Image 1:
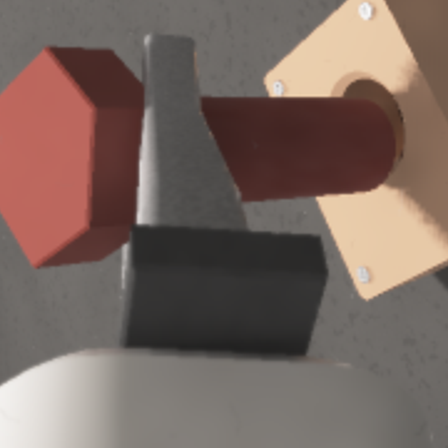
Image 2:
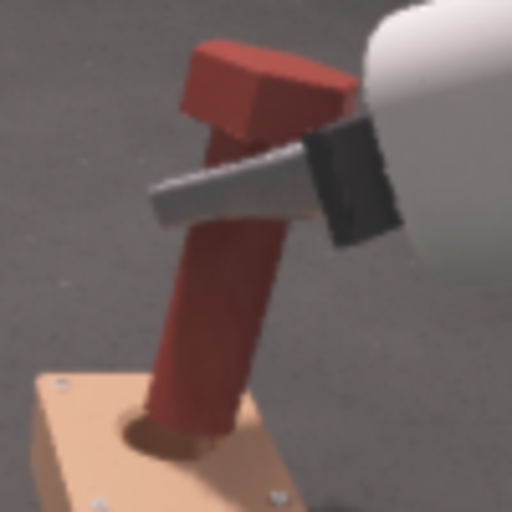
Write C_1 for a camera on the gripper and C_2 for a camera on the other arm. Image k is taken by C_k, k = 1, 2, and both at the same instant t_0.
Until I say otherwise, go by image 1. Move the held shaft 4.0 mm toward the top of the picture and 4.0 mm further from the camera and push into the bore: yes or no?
No. Tilt the held shaft's tail end 9 degrees toward the bottom of the picture and 7 degrees further from the camera, pivoting on its tip. Then make that move, and push it straight in.
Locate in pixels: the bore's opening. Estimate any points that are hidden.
[364, 125]
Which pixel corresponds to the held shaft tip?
[359, 144]
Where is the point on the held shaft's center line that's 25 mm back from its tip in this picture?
[280, 147]
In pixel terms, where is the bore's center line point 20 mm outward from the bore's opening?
[300, 141]
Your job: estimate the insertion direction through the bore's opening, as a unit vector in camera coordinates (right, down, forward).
[0.81, -0.11, 0.58]
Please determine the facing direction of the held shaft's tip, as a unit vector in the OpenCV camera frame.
[0.77, 0.08, 0.64]
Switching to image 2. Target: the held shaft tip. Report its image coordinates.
[189, 416]
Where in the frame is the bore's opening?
[169, 431]
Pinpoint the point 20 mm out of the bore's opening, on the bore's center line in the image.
[179, 356]
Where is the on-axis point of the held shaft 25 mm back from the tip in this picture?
[215, 315]
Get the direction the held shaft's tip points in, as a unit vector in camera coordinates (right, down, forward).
[-0.19, 0.89, 0.42]
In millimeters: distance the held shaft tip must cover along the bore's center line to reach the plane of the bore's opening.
7.0 mm
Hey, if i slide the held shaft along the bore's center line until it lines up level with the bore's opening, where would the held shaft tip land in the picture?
[186, 442]
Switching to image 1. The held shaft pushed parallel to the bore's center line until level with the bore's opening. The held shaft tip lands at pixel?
[380, 138]
